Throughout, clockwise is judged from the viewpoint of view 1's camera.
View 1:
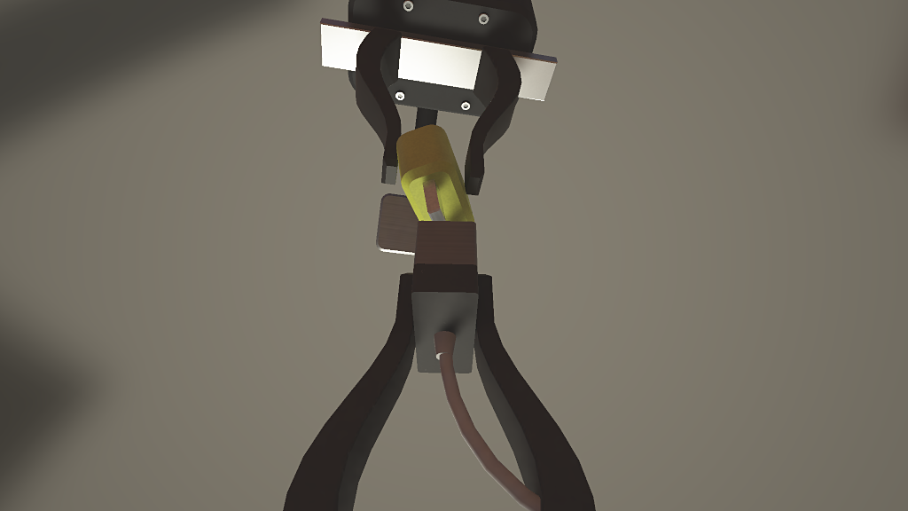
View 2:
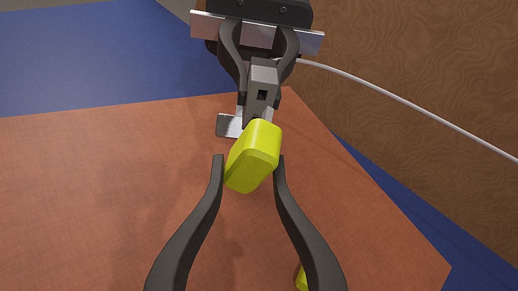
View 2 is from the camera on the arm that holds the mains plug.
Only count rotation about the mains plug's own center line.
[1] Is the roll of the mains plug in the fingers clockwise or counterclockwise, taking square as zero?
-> counterclockwise
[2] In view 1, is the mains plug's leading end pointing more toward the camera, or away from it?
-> toward
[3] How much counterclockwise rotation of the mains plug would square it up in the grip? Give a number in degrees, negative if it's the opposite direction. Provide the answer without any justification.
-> -25.9
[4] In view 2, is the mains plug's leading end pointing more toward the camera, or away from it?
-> away
